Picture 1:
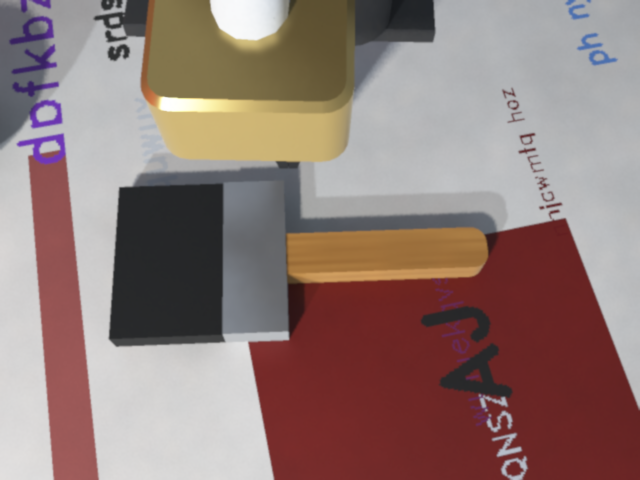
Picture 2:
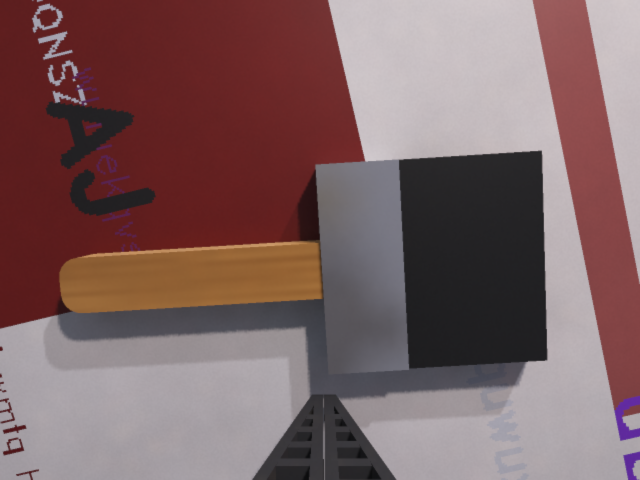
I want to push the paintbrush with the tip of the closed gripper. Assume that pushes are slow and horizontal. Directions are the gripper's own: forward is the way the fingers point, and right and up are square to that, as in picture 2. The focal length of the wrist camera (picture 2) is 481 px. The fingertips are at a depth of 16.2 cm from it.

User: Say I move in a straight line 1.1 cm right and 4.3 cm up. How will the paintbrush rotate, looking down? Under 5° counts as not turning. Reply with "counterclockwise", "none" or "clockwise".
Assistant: none

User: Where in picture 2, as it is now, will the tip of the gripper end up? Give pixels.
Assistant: (357, 272)

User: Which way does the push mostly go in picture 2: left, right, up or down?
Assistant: up

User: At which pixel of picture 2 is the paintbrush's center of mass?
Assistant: (356, 266)

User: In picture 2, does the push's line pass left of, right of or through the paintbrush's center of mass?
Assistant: Through it

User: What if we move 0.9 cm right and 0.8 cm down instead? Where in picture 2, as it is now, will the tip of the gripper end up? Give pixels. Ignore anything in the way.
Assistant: (350, 423)

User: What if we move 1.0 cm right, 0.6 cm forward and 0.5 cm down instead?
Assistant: (352, 406)
